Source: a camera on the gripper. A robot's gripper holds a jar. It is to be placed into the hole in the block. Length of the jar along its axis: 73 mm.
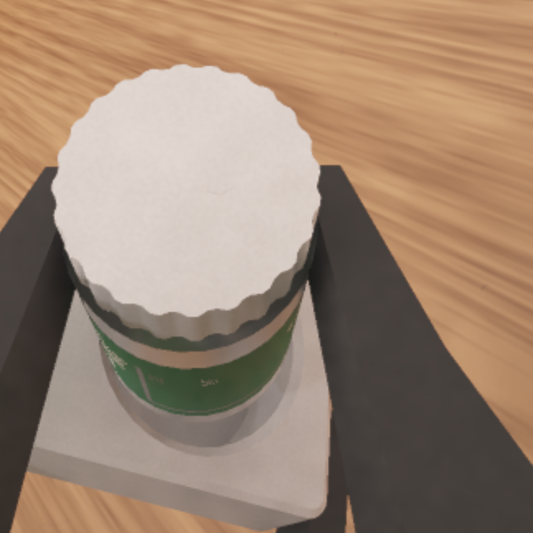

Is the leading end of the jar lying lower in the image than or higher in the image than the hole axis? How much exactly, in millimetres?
lower, 0.7 mm
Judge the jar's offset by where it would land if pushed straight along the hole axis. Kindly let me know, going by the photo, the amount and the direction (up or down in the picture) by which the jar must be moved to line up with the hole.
Up, 0.7 mm
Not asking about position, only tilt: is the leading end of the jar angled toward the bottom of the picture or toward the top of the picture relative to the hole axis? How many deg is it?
up, 2°
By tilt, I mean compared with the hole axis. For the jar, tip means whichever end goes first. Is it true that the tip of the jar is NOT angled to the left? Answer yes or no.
yes
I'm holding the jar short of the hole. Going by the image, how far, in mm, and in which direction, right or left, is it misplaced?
5.2 mm, left
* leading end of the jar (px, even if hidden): [197, 319]
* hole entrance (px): [205, 331]
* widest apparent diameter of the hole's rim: 215 px
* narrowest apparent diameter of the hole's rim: 185 px
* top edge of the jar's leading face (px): [198, 237]
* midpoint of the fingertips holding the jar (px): [193, 204]
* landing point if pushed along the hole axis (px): [183, 331]
